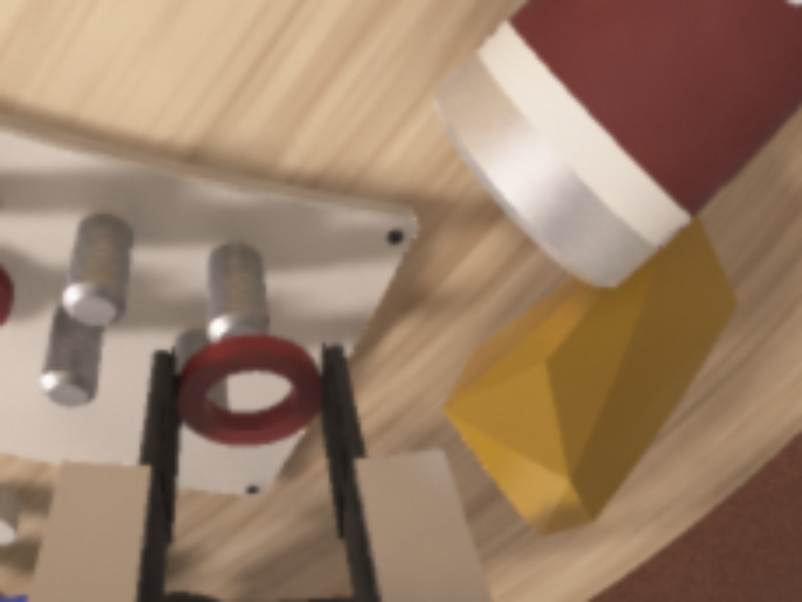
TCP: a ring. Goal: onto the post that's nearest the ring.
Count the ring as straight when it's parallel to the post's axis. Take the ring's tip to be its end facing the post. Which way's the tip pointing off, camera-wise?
Away from the camera.
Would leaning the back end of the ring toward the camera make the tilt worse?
Yes
